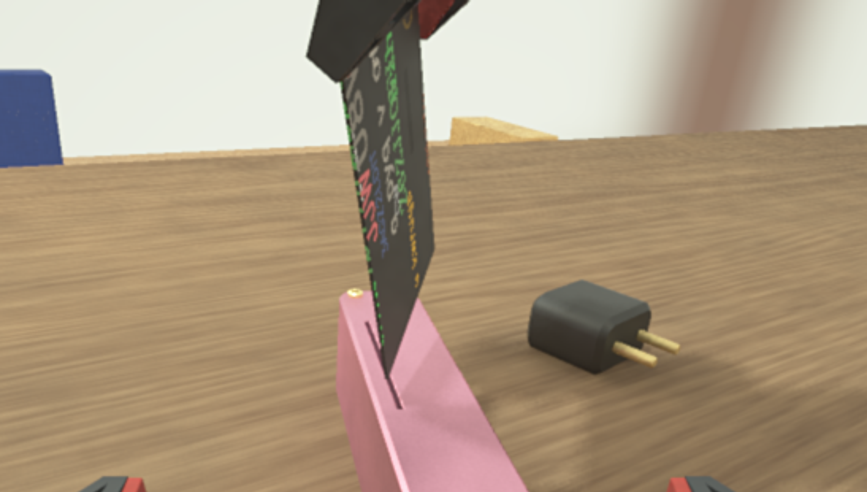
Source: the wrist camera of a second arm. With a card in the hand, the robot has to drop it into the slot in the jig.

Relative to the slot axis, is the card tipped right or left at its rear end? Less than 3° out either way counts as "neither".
Left
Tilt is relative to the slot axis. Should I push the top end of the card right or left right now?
Right
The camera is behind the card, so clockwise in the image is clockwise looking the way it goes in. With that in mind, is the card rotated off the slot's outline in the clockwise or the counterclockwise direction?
It's rotated off in the clockwise direction.
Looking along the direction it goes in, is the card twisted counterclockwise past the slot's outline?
No.
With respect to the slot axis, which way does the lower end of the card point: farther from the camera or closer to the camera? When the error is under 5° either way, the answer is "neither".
Farther
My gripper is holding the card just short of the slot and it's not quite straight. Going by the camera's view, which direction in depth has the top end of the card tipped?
Toward the camera
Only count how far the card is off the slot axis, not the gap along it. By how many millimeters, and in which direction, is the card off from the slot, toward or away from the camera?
3.6 mm toward the camera
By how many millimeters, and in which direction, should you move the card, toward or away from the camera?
3.6 mm away from the camera
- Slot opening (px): (381, 359)
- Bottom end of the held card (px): (412, 309)
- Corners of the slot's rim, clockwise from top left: (364, 321), (369, 321), (403, 406), (397, 407)
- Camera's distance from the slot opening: 21.0 cm
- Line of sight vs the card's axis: 50°
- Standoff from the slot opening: 0.0179 m
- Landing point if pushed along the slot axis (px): (406, 367)
